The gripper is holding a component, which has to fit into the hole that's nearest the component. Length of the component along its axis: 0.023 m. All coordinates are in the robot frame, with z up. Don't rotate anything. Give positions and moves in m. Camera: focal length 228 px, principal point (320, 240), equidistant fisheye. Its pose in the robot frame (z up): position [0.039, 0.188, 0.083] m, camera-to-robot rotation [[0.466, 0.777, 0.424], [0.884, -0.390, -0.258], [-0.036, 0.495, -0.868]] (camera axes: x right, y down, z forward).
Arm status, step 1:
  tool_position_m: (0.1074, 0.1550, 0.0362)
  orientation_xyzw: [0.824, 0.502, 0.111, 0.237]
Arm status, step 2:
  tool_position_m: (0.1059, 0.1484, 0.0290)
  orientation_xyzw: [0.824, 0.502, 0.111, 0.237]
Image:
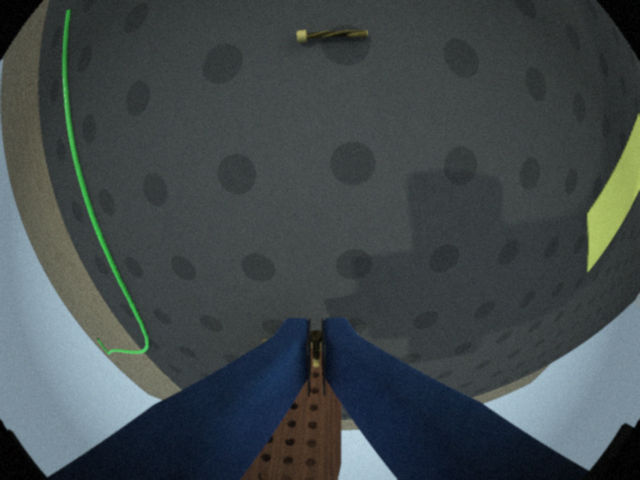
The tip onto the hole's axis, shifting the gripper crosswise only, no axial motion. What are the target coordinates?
(0.1057, 0.1480, 0.0285)
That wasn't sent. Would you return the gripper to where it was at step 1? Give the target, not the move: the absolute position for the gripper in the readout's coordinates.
(0.1074, 0.1550, 0.0362)
